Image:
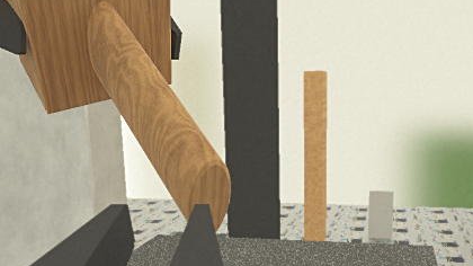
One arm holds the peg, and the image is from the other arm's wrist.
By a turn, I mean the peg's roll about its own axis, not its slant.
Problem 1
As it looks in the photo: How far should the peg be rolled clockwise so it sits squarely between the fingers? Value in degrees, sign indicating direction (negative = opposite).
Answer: 16
